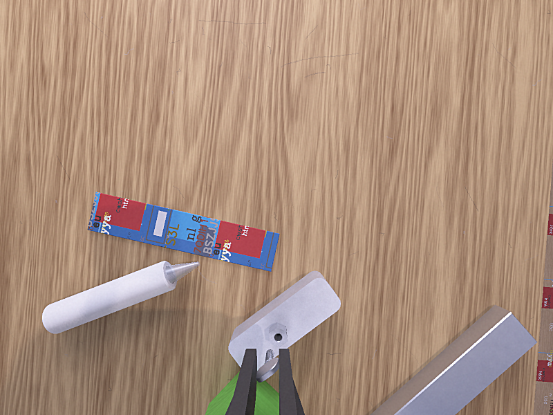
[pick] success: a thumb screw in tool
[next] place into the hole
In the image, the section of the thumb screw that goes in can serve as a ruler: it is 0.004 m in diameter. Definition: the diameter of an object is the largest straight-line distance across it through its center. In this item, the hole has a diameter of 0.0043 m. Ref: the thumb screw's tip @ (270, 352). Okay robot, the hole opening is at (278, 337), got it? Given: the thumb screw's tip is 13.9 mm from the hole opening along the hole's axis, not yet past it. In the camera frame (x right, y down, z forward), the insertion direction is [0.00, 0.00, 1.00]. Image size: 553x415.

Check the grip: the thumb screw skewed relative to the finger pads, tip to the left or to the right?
right
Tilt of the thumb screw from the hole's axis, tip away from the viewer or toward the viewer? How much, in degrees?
toward, 1°
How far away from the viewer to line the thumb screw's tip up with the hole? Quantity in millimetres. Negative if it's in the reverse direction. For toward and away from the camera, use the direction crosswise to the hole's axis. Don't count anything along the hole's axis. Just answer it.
-1.7
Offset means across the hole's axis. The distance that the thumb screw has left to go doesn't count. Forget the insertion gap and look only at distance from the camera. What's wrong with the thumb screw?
Too far from the camera.
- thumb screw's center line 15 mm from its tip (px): (267, 369)
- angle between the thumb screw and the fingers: 3°
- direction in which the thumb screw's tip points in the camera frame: [0.05, -0.02, 1.00]
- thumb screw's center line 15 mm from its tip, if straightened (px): (269, 369)
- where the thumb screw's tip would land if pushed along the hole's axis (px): (270, 340)
